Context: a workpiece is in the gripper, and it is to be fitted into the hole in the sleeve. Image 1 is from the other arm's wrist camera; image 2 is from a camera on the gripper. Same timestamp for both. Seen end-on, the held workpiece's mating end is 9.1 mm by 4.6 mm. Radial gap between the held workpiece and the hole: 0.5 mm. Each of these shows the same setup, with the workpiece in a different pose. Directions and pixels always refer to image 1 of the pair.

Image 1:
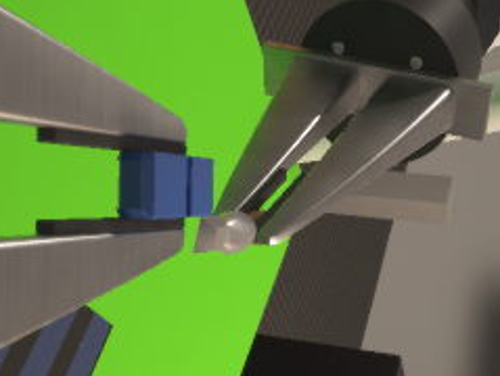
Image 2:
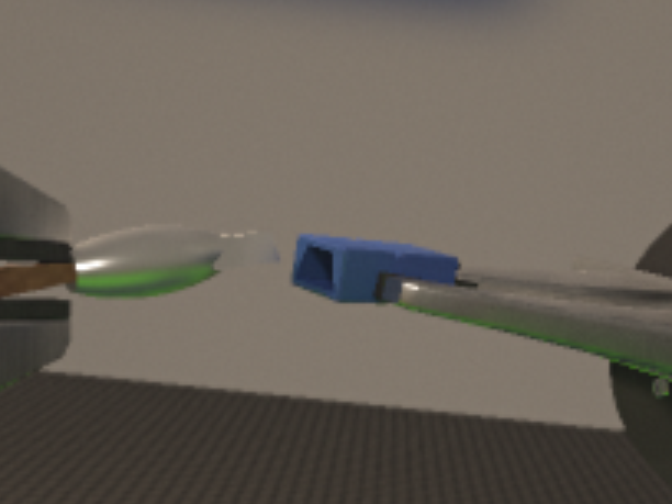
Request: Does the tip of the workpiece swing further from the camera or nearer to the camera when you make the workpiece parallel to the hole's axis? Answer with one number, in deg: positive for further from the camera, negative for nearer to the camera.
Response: 11
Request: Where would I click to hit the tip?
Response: (205, 237)
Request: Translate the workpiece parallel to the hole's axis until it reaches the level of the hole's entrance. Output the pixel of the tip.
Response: (200, 237)
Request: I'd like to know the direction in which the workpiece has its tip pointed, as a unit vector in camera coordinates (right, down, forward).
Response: [-0.08, 0.04, -1.00]

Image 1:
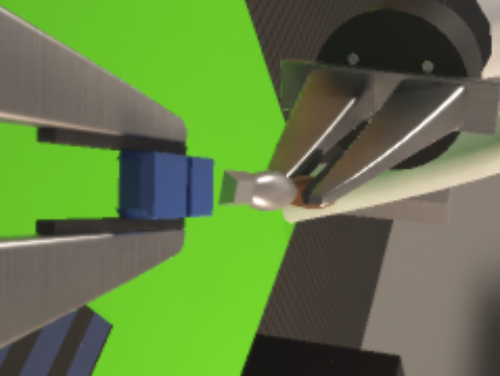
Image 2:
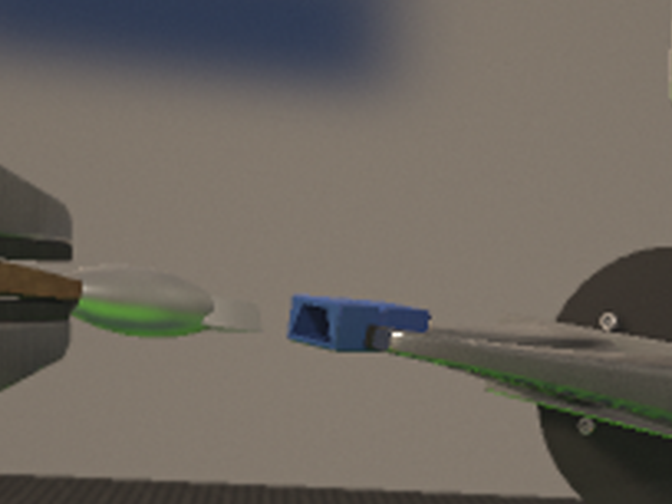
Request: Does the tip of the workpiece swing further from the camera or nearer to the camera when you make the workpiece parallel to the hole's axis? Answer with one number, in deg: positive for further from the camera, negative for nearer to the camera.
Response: -4
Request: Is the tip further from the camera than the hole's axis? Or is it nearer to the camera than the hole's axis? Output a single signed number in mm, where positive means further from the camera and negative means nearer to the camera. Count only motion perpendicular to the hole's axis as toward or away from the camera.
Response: 0.0
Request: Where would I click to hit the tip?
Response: (228, 189)
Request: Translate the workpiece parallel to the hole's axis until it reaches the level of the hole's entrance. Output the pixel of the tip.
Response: (198, 188)
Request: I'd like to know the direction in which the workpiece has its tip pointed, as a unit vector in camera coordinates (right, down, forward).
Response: [-0.34, 0.03, -0.94]

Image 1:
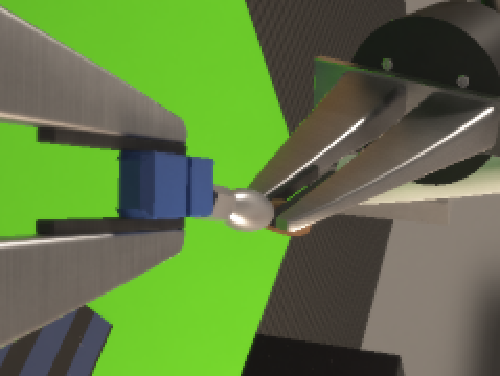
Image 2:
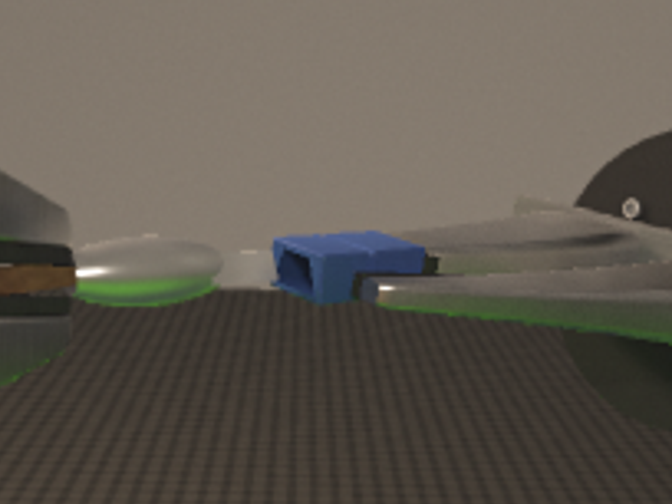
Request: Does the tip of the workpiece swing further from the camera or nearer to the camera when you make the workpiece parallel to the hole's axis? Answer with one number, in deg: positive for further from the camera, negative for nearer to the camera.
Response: 0
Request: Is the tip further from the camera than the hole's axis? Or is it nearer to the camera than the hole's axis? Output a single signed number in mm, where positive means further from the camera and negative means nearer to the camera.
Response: -0.2
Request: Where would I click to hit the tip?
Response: (206, 202)
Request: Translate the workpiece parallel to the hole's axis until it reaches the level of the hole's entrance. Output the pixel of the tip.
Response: (198, 202)
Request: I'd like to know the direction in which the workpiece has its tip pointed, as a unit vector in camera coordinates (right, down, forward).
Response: [-0.26, -0.07, -0.96]

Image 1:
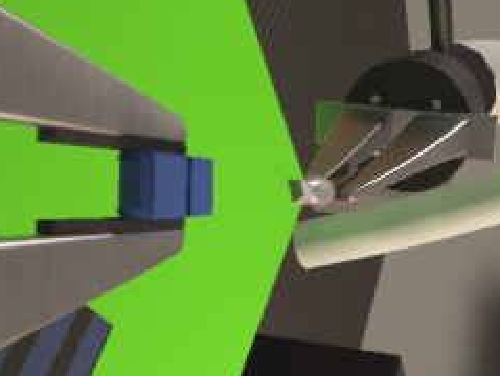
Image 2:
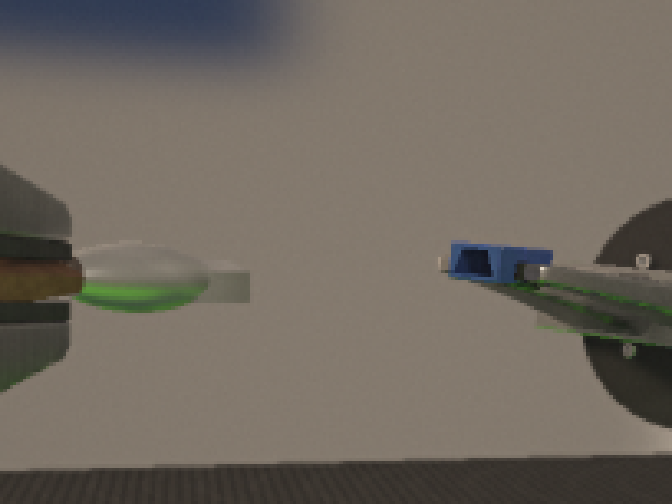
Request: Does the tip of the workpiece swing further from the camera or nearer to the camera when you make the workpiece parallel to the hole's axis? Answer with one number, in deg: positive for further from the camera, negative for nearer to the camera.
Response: 0
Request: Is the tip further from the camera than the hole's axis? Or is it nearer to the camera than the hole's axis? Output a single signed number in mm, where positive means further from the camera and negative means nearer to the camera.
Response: 4.9
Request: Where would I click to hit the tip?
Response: (296, 190)
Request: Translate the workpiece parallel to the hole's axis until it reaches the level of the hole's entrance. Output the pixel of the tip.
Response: (179, 185)
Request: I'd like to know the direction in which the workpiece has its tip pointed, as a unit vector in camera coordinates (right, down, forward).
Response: [-0.26, 0.05, -0.96]
